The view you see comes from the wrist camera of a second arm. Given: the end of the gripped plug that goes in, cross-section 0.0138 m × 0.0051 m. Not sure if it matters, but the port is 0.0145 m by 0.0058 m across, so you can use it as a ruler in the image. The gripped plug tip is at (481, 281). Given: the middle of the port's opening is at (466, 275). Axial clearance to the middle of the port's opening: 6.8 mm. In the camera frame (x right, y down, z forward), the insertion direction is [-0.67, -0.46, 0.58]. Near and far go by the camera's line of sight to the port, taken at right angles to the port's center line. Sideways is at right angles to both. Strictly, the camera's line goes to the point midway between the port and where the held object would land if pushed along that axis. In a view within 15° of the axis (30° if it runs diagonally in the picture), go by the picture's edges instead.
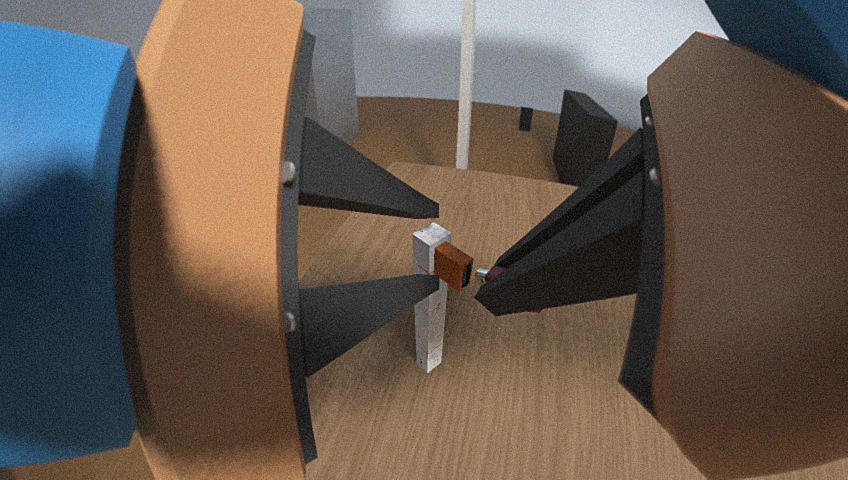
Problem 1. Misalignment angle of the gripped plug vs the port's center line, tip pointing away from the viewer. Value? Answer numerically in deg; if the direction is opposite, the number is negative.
21

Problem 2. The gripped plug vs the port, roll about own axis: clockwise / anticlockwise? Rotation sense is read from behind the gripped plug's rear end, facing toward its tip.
anticlockwise

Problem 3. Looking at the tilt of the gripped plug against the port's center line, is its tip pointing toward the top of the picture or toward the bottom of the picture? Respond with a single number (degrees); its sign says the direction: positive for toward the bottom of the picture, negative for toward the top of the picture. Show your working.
Tip at (481, 281)
10 mm back along its center line: (498, 285)
If it were straight, that would be at (498, 292)
The difference has a component of 5.9 px toward the top of the picture
At about 2.27 px/mm, that's 5.9 / 2.27 = 2.6 mm
Its rear end leans asin(2.6 / 10) = 15° that way, so its tip points toward the bottom of the picture
So: 15

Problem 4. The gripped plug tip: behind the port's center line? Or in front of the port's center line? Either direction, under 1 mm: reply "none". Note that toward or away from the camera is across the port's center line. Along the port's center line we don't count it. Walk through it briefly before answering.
Tip at (481, 281), port at (466, 275)
Gap along the axis ≈ 6.8 mm
Pushed straight in, it lands at (470, 273)
Its miss has a component of 2.4 px away from the viewer
Scale that way ≈ 0.9 px/mm
Offset = 2.4 / 0.9 = 2.7 mm
So: behind
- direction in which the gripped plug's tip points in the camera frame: [-0.60, -0.09, 0.80]
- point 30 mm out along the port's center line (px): (518, 312)
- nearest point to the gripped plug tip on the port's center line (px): (477, 283)
